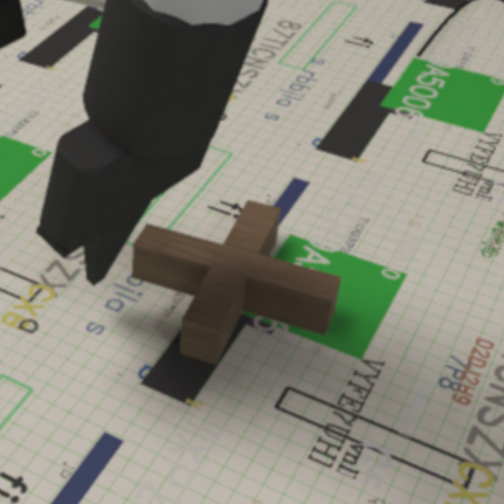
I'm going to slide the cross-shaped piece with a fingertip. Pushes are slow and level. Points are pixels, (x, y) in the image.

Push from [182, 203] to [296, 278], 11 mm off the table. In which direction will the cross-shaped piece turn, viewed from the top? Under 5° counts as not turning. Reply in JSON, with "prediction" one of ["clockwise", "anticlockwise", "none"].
{"prediction": "clockwise"}
